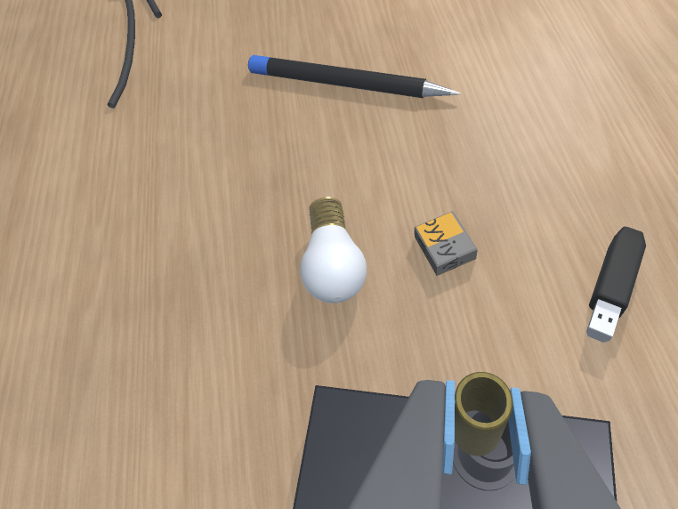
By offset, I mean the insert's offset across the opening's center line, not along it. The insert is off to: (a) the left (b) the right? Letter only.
a
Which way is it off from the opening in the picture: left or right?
Left
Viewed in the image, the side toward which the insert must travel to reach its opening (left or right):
Right
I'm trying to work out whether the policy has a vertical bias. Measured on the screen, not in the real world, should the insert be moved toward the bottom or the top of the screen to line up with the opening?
Top
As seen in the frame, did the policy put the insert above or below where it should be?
Below
